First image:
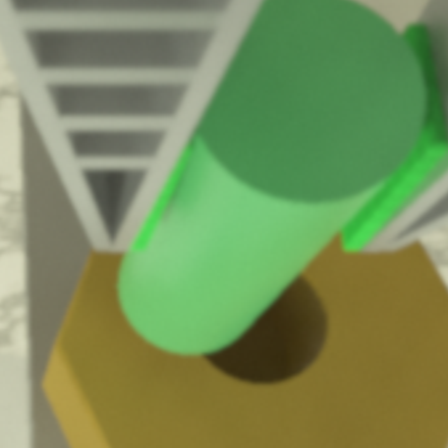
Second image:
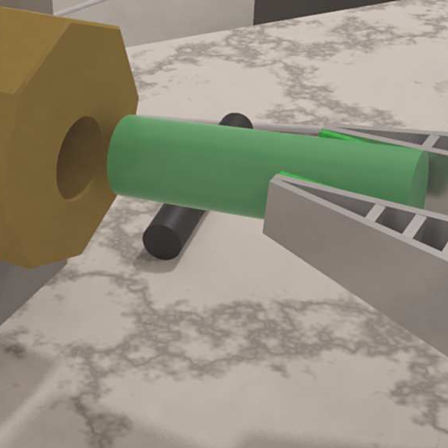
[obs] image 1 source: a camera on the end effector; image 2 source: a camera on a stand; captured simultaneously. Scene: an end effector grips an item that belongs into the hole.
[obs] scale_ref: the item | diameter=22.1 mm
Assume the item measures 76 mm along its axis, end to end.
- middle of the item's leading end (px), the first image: (188, 285)
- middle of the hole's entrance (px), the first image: (257, 316)
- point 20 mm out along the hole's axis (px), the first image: (290, 276)
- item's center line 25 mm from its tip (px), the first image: (215, 242)
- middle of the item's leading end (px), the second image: (126, 155)
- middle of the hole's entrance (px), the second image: (79, 158)
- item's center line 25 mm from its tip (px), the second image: (212, 167)
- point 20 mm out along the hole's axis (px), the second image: (146, 175)
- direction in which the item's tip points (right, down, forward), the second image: [-0.85, -0.17, 0.50]
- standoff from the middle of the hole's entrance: 7.1 mm
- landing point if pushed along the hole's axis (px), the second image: (103, 149)
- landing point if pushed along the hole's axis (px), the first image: (180, 299)
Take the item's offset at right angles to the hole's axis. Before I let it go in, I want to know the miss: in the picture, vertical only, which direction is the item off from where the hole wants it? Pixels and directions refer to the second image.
Up
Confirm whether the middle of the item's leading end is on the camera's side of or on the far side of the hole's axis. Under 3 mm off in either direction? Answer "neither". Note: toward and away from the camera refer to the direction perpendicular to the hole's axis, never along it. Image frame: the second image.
far side
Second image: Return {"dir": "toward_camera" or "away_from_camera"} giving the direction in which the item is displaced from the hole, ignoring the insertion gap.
{"dir": "away_from_camera"}
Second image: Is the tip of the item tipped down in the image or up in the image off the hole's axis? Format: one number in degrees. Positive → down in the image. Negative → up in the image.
5
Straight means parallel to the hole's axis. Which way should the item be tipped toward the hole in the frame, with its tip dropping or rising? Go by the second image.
rising
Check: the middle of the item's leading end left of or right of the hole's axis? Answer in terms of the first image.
left
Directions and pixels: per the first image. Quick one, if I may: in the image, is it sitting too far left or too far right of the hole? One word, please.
left
